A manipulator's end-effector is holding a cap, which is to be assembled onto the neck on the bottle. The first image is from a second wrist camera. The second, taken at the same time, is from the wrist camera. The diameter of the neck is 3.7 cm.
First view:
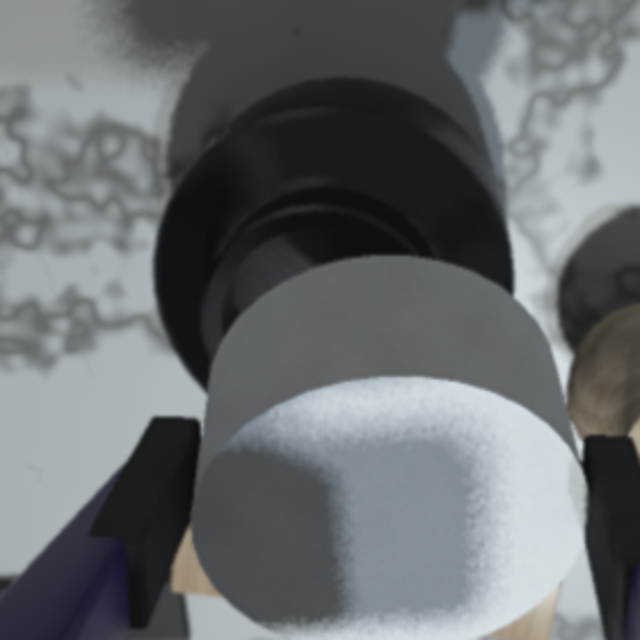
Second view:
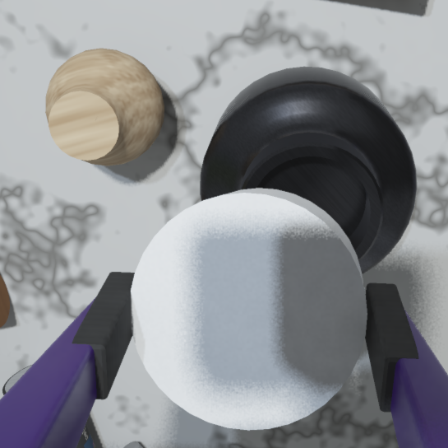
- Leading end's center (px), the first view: (384, 399)
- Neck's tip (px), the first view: (322, 324)
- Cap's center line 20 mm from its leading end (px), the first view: (391, 521)
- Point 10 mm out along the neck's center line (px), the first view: (314, 350)
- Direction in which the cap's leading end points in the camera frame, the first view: [-0.07, -0.59, 0.80]
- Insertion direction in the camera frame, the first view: [0.02, -0.35, 0.94]
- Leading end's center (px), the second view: (260, 290)
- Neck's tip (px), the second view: (310, 214)
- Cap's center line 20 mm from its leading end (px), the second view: (247, 311)
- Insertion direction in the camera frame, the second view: [0.02, -0.35, 0.94]
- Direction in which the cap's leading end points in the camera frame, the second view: [0.10, -0.07, 0.99]
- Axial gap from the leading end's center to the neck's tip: 34.7 mm
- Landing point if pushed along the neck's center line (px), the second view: (265, 227)
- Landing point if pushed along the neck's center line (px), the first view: (397, 302)
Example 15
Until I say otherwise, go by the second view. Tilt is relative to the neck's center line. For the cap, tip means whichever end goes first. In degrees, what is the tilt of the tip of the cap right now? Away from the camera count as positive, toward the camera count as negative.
+16°
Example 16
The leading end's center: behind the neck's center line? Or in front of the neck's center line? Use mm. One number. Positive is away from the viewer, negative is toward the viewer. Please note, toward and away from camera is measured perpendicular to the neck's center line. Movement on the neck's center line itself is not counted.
3.5
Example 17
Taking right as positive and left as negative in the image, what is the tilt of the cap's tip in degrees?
5°
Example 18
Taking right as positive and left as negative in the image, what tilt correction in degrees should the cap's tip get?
-5°
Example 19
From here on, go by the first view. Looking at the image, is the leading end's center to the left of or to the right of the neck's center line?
Right
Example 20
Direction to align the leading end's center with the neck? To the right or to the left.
Left
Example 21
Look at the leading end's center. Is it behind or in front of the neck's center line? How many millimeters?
In front, 6.0 mm
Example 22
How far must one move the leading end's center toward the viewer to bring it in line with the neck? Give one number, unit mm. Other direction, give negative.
-6.0
